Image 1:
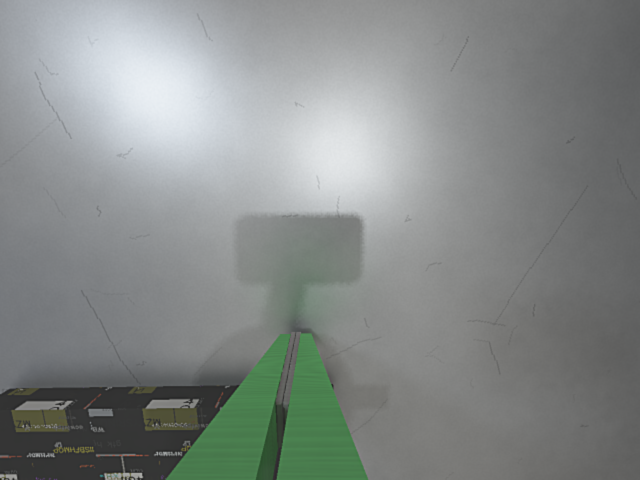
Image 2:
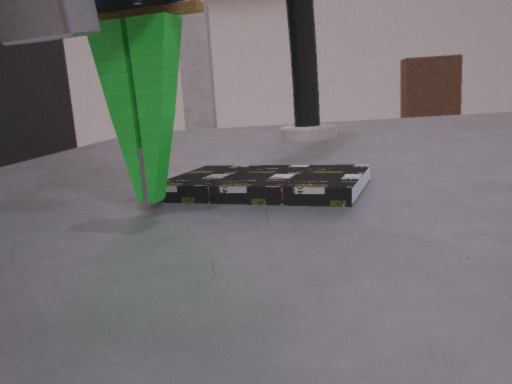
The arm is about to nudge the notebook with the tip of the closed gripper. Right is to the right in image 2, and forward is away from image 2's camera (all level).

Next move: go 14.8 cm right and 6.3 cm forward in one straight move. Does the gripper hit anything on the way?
Yes.
